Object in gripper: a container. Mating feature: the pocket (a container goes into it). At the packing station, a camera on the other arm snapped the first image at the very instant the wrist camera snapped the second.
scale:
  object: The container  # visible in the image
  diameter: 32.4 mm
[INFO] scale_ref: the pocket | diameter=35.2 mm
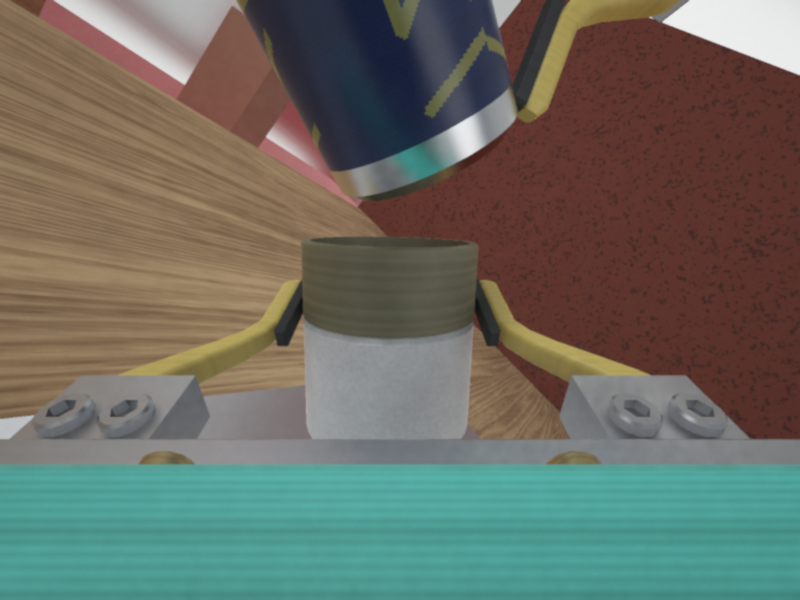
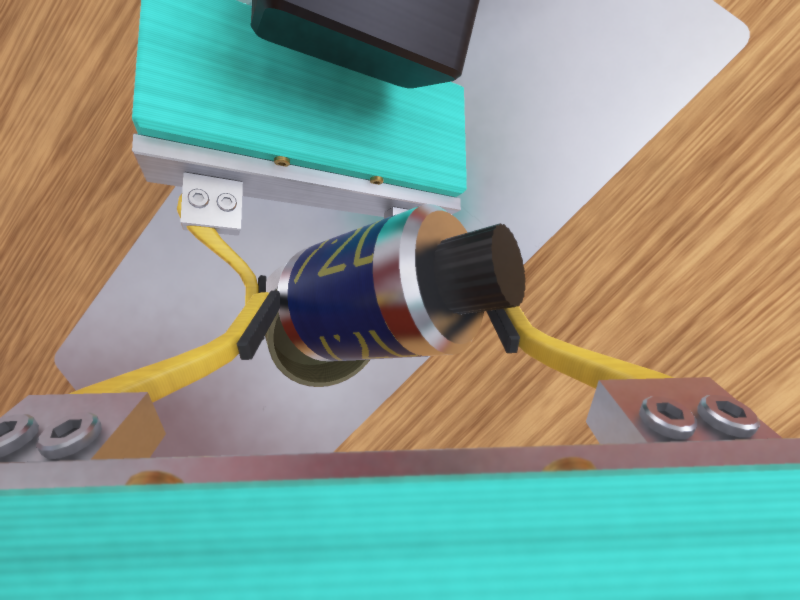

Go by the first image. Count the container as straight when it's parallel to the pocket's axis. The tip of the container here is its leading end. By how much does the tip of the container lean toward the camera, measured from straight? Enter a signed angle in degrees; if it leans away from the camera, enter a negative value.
-24°
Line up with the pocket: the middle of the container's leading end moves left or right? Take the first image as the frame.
Left
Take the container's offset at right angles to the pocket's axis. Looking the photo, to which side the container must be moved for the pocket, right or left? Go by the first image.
Left
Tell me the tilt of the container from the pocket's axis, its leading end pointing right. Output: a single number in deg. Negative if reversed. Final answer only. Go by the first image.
+25
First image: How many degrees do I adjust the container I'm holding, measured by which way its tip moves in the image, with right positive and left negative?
-25°
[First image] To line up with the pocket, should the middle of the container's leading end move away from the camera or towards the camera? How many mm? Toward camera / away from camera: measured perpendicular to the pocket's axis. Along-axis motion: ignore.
14.0 mm away
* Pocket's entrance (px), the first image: [390, 240]
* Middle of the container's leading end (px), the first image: [427, 159]
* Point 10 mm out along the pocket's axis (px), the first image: [391, 194]
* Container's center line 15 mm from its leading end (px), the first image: [391, 68]
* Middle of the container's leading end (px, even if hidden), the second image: [324, 303]
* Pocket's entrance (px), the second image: [328, 333]
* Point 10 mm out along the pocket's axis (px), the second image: [336, 343]
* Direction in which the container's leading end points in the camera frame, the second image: [-0.78, 0.16, 0.60]
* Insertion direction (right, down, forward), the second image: [-0.42, -0.20, 0.88]
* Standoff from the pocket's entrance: 15.4 mm
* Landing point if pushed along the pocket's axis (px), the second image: [312, 291]
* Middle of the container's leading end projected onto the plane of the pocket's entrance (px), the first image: [424, 246]
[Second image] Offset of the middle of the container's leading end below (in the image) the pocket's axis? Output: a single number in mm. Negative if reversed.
-14.9
